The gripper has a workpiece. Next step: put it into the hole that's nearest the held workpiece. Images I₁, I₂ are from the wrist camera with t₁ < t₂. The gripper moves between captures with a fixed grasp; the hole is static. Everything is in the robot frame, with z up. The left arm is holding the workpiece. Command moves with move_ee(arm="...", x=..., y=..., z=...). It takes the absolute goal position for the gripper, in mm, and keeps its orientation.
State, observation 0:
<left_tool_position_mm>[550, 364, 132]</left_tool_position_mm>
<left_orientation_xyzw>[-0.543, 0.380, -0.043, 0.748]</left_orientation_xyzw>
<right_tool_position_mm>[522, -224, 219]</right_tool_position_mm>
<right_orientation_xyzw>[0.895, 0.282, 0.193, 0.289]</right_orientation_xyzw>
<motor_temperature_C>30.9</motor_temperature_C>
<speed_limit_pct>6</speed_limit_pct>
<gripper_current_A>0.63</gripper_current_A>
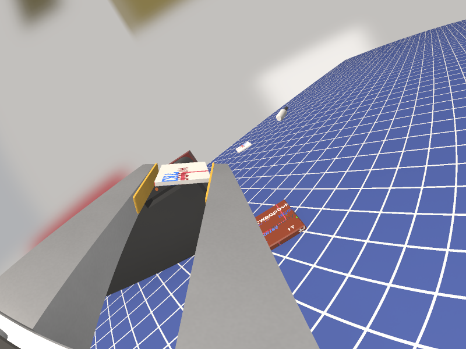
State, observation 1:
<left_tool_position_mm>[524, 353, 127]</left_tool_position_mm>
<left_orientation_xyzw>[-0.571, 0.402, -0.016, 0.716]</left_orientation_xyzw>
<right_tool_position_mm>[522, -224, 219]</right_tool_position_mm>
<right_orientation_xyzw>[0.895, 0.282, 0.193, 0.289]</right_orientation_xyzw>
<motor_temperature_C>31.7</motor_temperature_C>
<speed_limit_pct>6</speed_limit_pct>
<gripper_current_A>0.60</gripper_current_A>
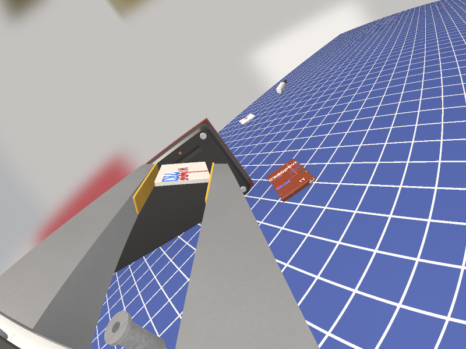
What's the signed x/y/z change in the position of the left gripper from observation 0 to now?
[-26, -11, -5]

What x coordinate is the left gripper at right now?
524

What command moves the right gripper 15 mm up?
move_ee(arm="right", x=522, y=-224, z=234)

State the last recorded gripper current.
0.60 A
